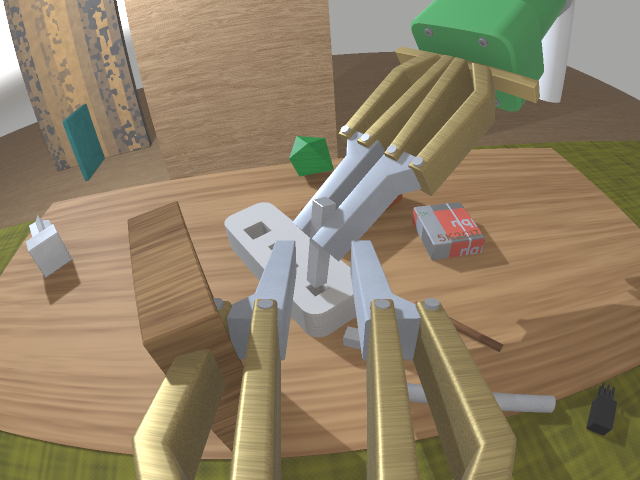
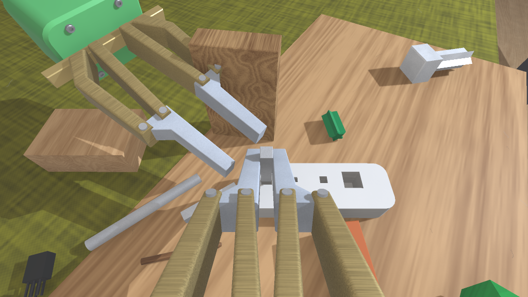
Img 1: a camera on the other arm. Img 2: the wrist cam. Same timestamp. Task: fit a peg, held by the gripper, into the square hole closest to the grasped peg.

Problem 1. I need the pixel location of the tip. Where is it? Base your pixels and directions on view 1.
[316, 282]
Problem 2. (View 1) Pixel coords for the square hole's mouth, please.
[317, 287]
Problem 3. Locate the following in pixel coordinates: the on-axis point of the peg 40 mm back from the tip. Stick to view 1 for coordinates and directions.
[323, 213]
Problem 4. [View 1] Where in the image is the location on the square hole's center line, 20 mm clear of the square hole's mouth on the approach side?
[314, 259]
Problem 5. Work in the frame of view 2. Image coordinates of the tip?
[266, 176]
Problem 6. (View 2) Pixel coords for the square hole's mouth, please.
[266, 179]
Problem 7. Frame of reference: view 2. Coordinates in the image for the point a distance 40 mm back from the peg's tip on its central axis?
[266, 156]
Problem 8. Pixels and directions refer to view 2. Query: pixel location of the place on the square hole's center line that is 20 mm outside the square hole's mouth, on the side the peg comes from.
[266, 165]
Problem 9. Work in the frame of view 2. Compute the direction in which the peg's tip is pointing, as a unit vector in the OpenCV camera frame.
[0.01, 0.41, 0.91]
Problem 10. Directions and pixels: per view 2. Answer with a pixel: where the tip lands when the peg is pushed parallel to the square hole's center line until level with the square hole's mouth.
[266, 179]
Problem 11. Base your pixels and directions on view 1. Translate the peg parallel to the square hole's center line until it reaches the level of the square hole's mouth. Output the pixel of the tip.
[317, 287]
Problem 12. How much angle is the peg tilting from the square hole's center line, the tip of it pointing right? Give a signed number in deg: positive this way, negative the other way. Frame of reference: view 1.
-9
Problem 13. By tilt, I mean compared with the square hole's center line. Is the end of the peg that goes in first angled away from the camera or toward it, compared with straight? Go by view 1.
toward
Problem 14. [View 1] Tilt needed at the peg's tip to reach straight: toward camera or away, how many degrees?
Away, 5°
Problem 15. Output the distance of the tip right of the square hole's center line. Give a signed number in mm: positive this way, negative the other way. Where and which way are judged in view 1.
0
